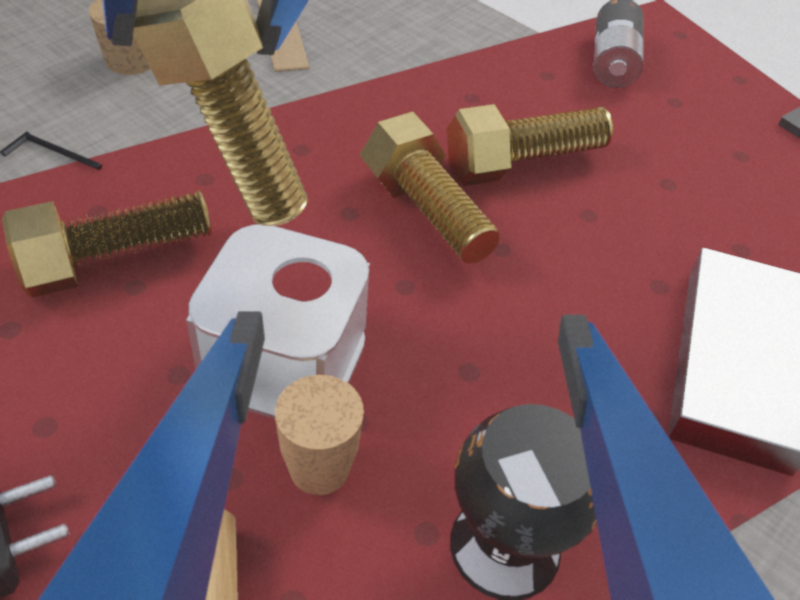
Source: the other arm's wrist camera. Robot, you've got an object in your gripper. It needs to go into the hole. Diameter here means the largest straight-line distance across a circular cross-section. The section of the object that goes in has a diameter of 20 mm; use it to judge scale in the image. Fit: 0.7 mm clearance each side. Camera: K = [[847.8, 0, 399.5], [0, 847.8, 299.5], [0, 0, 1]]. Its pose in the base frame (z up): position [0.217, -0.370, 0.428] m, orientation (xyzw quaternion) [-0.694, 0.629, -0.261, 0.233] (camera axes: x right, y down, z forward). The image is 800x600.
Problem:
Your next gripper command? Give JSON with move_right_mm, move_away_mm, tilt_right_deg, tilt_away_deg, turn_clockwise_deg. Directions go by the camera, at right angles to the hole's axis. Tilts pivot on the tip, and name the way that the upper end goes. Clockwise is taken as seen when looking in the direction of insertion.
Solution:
{"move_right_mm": 6.3, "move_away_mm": -6.7, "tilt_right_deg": 19, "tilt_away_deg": -11, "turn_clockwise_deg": 0}

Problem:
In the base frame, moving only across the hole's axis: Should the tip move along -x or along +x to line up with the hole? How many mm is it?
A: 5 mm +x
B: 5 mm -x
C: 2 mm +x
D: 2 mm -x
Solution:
B

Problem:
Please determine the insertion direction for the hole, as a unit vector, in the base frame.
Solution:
[0.00, 0.00, -1.00]

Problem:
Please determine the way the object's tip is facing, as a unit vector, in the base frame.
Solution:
[-0.11, -0.35, -0.93]

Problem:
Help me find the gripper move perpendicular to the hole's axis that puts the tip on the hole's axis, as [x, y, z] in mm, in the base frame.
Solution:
[-5.4, -7.4, 0.0]

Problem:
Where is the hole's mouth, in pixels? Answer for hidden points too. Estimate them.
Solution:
(302, 279)

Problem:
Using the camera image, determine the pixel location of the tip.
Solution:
(280, 209)

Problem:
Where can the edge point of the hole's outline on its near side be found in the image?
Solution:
(303, 302)

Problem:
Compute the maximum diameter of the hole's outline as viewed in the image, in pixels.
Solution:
61

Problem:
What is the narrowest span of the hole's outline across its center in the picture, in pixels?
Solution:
45

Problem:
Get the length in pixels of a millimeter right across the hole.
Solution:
2.9

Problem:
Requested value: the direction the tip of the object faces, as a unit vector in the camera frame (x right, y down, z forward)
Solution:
[0.28, 0.73, 0.63]

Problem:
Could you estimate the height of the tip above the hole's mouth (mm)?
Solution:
28

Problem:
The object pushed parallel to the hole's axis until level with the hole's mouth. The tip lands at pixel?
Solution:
(283, 266)

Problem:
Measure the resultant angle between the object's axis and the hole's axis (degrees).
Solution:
22
